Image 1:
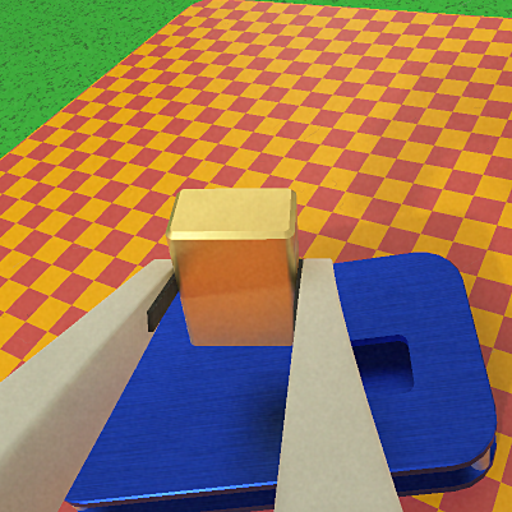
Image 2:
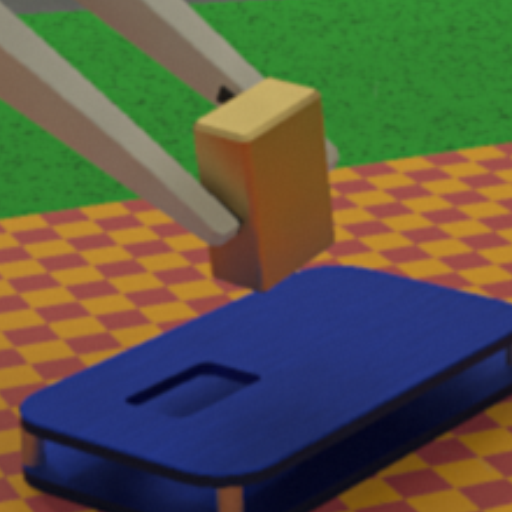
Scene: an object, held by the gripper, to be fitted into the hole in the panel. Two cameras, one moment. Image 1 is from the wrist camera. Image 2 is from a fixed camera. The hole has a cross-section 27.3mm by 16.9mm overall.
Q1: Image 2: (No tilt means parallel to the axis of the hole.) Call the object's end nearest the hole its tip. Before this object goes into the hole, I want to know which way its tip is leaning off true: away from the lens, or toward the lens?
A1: Away from the lens
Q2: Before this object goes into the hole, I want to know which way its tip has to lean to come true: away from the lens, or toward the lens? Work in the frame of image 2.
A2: Toward the lens
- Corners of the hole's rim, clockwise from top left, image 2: (118, 401), (204, 359), (266, 377), (181, 419)
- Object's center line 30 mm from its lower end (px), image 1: (236, 233)
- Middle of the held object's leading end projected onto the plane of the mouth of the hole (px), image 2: (276, 356)
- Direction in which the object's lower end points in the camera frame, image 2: [0.09, 0.90, 0.43]
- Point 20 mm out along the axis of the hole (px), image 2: (190, 298)
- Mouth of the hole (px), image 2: (193, 389)
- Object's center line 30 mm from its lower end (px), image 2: (260, 135)
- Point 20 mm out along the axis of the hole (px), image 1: (346, 323)
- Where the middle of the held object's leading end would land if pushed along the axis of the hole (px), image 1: (268, 368)
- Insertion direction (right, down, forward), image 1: [0.18, 0.73, 0.65]
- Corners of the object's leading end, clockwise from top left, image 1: (203, 301), (296, 300), (294, 344), (194, 344)
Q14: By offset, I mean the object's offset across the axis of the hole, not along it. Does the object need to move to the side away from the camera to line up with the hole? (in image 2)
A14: No
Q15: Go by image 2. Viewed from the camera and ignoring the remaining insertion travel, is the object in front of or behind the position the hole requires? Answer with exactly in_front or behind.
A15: behind
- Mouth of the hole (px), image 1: (358, 367)
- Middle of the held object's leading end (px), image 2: (274, 262)
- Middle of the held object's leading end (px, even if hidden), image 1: (247, 322)
